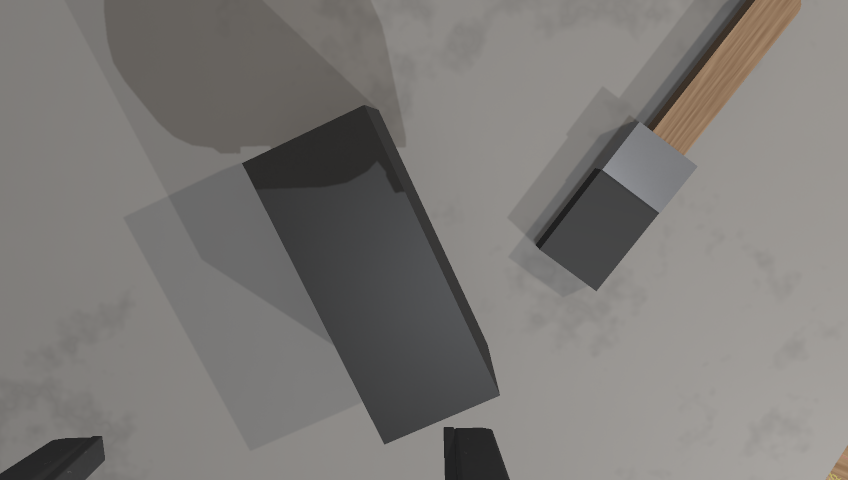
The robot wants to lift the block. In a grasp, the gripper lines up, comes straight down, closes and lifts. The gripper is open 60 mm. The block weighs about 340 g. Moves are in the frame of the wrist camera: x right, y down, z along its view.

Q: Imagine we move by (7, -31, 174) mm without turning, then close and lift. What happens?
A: It's held firmly, and lifts cleanly.

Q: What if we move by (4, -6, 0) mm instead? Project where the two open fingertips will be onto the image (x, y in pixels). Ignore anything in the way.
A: (128, 415) and (466, 406)

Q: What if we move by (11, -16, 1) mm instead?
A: (169, 357) and (504, 348)
